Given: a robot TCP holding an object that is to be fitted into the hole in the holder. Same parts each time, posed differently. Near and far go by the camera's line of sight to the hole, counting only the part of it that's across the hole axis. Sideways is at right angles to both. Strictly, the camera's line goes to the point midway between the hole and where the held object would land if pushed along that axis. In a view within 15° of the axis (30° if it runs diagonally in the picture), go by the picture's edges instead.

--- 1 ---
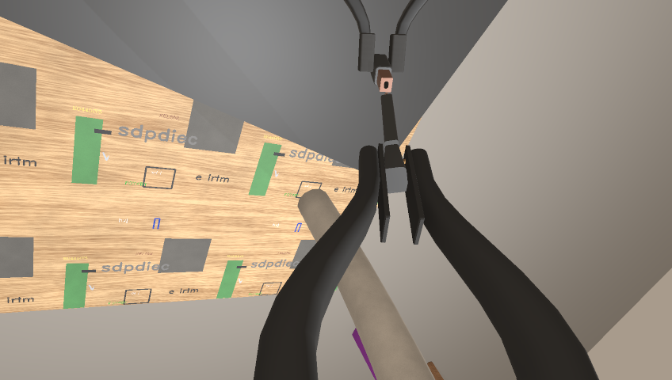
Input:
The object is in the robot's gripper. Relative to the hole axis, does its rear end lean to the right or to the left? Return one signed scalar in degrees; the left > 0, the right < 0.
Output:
+6
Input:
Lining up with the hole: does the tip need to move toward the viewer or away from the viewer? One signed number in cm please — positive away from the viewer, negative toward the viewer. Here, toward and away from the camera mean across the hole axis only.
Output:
+0.18
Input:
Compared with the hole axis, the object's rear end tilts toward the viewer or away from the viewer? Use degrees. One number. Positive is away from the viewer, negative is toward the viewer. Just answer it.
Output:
-4
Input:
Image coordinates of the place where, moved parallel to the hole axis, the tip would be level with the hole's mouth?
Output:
(382, 83)
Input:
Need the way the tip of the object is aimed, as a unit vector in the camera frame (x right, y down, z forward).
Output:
[0.06, -0.60, 0.80]

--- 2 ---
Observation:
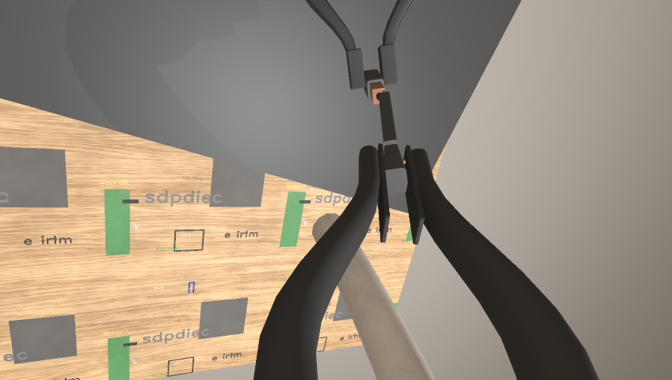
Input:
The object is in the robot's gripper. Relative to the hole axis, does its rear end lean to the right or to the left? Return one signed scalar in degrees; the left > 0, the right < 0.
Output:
+8
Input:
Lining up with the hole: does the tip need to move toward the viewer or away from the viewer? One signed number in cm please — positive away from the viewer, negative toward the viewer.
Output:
+0.05
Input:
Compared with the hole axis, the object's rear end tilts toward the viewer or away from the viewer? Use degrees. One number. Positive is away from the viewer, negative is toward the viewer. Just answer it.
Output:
+5
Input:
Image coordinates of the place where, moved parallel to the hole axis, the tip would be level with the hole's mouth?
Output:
(383, 92)
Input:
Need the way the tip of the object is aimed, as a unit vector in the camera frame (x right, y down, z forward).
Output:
[0.04, -0.62, 0.78]

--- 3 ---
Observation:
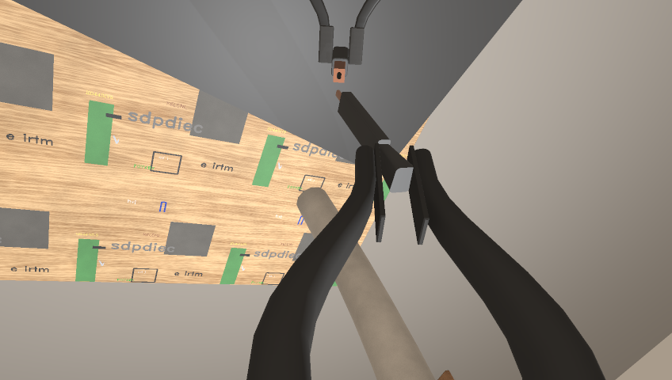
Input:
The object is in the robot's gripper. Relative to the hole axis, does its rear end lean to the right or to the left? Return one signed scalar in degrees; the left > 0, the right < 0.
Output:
-21
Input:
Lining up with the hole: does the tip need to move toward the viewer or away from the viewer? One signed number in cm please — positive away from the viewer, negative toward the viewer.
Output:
+0.31
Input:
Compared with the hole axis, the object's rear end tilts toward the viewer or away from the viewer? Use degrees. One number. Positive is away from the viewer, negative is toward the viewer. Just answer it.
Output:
0
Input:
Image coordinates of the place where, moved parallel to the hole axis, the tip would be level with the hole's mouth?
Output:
(339, 69)
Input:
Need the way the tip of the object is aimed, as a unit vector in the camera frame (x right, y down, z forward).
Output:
[-0.32, -0.61, 0.73]

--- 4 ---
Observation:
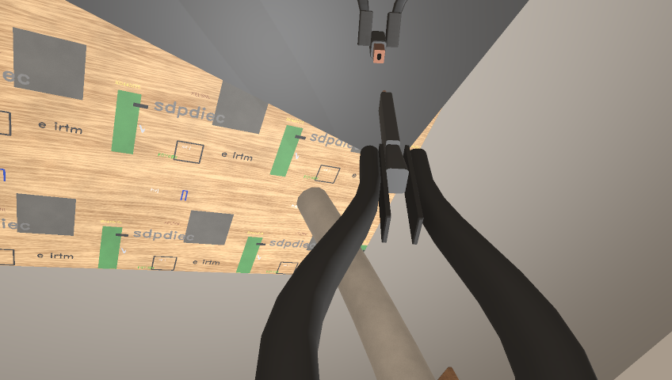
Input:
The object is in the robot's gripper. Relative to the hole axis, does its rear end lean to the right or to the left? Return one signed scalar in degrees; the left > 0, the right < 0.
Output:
0
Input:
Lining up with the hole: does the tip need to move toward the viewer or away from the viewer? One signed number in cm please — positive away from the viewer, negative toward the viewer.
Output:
0.00
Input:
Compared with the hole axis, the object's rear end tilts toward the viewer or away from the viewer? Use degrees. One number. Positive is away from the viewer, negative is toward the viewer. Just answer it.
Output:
0
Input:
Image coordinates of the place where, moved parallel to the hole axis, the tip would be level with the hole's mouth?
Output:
(379, 56)
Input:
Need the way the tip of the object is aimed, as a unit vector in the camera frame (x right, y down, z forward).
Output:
[0.04, -0.62, 0.78]

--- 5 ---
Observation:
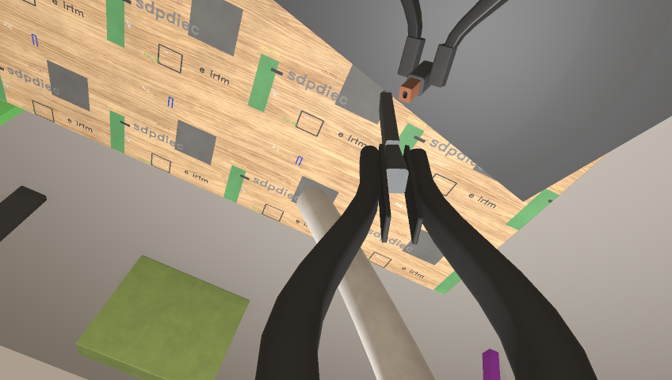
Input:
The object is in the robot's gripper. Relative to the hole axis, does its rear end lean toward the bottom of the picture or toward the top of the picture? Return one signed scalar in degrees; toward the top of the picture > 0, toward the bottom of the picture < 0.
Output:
-22
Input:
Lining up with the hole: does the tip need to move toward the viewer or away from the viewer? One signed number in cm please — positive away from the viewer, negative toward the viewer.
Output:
-0.29
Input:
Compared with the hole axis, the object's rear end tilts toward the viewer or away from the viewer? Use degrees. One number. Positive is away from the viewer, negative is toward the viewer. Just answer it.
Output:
-23
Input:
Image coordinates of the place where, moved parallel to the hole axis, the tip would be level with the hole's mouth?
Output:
(391, 87)
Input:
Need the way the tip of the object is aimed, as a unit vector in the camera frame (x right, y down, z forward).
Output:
[0.04, -0.62, 0.78]

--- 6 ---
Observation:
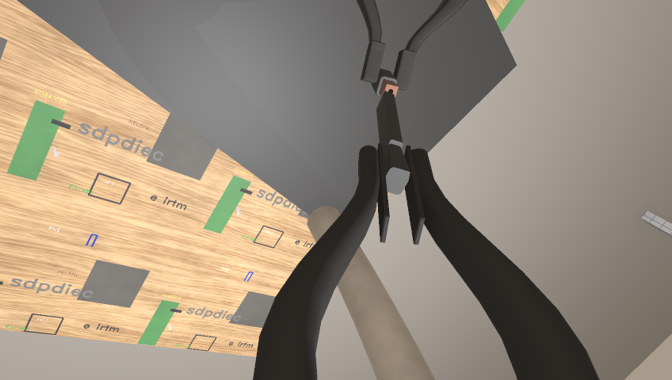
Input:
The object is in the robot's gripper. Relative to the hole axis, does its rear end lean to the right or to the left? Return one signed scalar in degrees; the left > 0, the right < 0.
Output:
+10
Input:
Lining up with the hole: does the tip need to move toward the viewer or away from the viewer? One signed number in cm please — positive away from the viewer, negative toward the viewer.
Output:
+0.17
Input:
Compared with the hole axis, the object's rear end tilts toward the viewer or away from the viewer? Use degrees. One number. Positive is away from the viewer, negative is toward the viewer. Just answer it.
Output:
+6
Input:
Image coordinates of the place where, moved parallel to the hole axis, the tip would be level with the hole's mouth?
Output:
(383, 93)
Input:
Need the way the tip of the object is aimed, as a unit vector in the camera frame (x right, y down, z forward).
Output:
[0.04, -0.62, 0.78]

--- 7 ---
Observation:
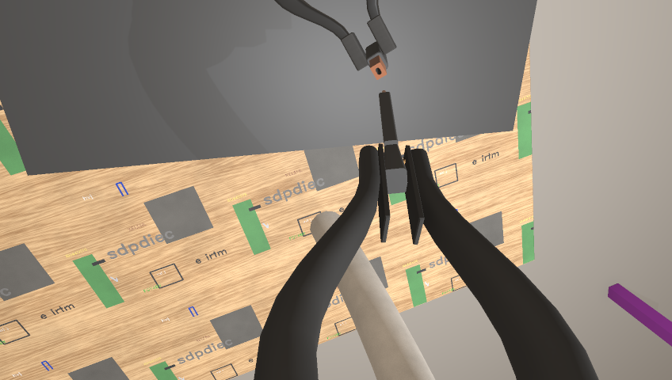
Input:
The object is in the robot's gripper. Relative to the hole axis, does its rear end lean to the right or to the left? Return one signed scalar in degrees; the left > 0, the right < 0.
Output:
+1
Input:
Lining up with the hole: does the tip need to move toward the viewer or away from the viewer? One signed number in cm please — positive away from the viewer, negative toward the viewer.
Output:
-0.25
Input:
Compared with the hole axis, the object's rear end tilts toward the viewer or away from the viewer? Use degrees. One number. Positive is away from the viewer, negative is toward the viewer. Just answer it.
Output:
+1
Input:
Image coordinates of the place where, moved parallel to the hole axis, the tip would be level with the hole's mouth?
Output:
(381, 75)
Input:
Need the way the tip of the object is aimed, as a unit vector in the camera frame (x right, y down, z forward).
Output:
[0.04, -0.62, 0.78]

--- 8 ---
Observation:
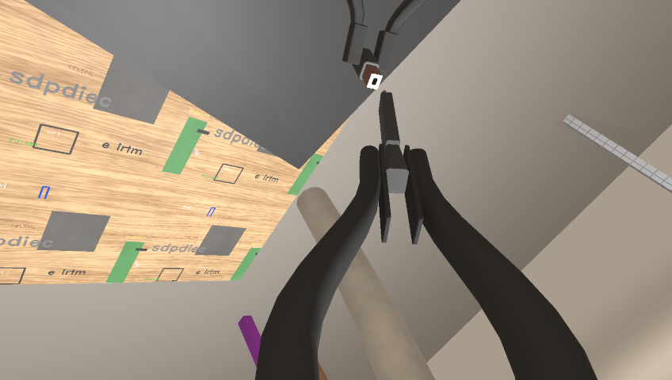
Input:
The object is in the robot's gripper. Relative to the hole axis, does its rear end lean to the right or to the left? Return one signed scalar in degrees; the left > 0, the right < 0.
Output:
+9
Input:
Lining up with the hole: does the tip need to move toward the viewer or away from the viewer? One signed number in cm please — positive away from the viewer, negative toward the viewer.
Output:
-0.13
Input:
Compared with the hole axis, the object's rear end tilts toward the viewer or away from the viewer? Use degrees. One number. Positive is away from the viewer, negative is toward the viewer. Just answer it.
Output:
-9
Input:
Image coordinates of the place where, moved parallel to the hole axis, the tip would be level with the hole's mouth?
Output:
(377, 82)
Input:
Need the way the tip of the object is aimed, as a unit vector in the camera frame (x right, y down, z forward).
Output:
[0.04, -0.62, 0.78]
